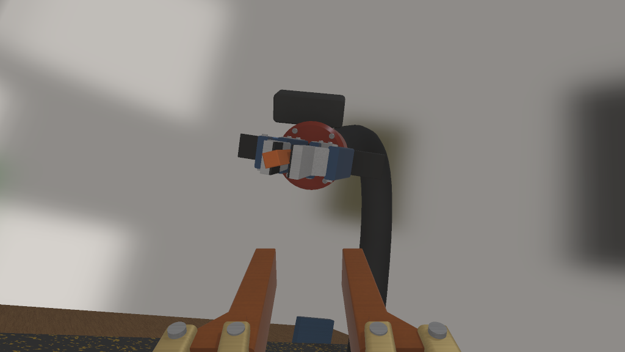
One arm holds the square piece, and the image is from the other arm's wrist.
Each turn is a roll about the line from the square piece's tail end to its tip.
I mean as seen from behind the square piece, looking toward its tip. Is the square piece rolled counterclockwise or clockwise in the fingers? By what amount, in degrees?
clockwise, 21 deg
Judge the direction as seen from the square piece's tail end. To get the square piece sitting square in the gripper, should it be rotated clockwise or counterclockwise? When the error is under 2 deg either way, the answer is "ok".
counterclockwise
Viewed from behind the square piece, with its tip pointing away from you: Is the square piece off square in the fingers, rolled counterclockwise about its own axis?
no
